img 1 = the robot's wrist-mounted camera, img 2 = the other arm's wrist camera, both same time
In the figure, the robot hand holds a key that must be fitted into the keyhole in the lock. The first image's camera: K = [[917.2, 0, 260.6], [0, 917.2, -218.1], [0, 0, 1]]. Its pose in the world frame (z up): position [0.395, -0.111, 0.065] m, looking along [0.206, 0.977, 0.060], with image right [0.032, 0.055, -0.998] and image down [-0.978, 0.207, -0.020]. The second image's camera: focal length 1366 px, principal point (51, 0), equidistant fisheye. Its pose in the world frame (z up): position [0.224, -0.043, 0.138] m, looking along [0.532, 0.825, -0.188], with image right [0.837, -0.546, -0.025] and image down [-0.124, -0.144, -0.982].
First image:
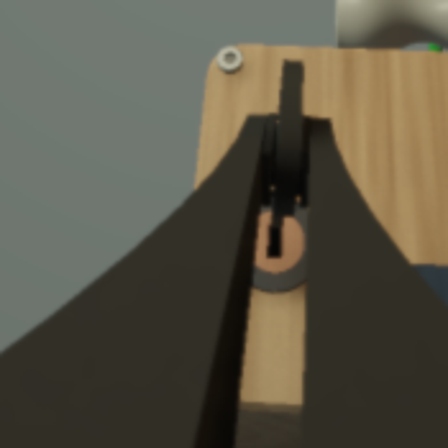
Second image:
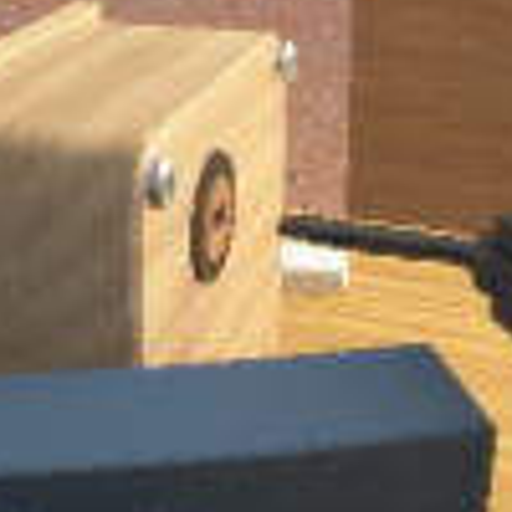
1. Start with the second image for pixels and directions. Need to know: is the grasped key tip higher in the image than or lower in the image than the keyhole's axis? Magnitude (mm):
0 mm
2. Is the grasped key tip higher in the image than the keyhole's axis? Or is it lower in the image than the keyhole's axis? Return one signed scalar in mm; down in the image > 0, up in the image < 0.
0
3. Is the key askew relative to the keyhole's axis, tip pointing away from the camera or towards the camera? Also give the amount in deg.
towards, 1.2°
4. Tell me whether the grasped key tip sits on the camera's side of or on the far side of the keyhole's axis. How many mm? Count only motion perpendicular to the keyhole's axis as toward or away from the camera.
far side, 1 mm
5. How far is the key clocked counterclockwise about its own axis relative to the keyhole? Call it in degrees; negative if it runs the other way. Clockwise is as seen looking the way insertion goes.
-0.4
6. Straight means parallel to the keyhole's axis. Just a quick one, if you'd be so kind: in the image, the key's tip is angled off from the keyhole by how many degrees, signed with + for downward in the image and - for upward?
-3.7°
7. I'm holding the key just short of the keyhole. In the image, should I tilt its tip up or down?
Down
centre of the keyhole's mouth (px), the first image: (274, 241)
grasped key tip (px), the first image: (276, 223)
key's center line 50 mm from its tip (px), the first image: (292, 108)
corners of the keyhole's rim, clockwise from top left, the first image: (268, 223), (283, 224), (282, 259), (266, 258)
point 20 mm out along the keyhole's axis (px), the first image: (273, 202)
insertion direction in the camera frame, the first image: [0.03, 0.72, 0.69]
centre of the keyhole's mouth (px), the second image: (218, 217)
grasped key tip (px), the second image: (279, 225)
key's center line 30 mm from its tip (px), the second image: (491, 259)
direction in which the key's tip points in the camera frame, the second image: [-0.92, -0.12, 0.37]
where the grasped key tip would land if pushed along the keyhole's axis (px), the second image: (219, 219)
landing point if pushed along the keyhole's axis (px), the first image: (277, 239)
